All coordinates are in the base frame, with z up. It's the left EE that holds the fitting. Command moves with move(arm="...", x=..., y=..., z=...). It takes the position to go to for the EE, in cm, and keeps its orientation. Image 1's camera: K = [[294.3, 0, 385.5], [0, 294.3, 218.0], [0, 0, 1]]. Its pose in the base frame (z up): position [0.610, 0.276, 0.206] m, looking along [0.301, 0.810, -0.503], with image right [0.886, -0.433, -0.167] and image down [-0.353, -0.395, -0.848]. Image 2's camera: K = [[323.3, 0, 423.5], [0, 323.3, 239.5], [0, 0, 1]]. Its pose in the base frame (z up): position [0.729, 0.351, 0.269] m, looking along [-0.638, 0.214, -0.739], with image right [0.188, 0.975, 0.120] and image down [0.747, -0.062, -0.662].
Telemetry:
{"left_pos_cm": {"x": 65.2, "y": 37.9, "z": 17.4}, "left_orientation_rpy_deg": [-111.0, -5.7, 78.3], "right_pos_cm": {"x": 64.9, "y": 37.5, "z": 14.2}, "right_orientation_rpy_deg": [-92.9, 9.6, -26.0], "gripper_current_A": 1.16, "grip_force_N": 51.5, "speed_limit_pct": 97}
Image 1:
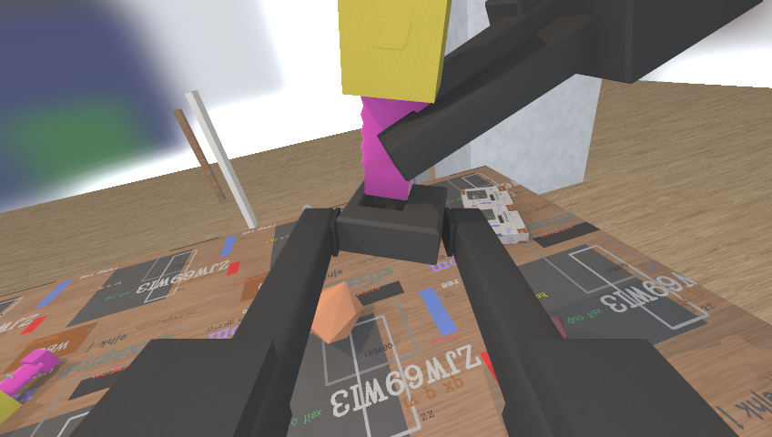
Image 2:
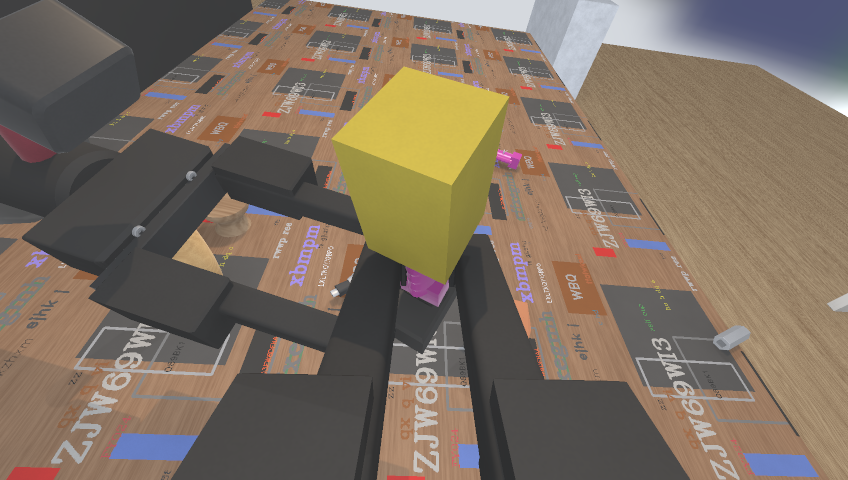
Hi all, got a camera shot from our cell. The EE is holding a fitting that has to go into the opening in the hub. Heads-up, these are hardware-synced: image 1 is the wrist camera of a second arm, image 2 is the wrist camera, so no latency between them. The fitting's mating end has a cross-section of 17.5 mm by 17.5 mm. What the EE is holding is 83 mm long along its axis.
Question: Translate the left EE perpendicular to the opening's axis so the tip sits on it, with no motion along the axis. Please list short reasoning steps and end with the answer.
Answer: Now at {"x": 65.2, "y": 37.9, "z": 17.4}
Move by {"x": -0.3, "y": -0.2, "z": 0.0}
x: 65.2 - 0.3 = 64.9
y: 37.9 - 0.2 = 37.7
z: 17.4 + 0.0 = 17.4
So: move(arm="left", x=64.9, y=37.7, z=17.4)
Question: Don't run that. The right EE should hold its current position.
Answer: move(arm="right", x=64.9, y=37.5, z=14.2)
